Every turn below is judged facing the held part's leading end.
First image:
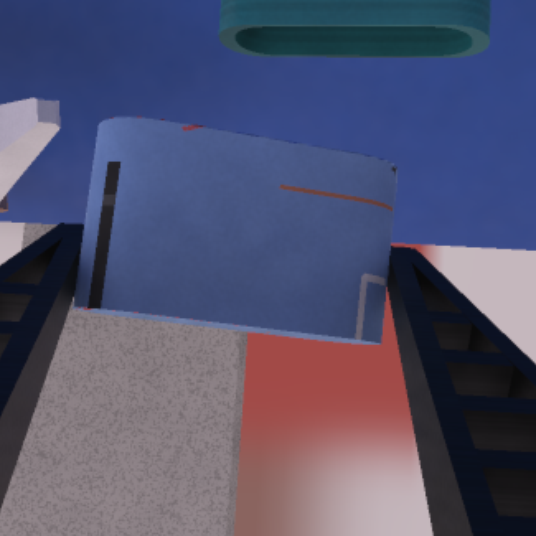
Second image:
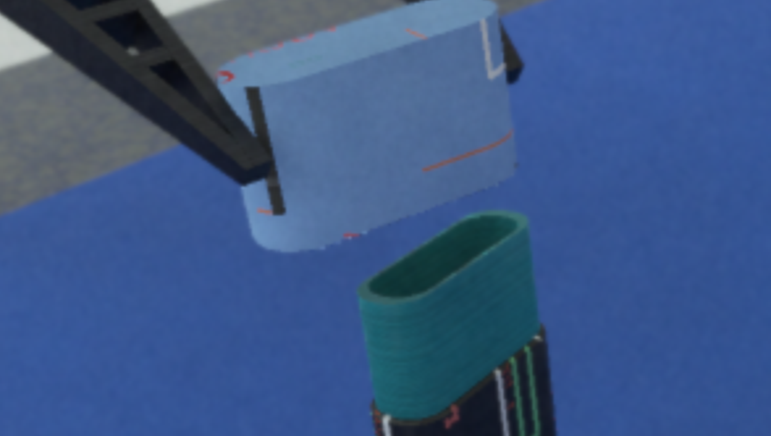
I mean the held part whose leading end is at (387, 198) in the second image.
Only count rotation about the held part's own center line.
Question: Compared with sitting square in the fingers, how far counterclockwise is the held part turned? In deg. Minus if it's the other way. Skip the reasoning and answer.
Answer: 12
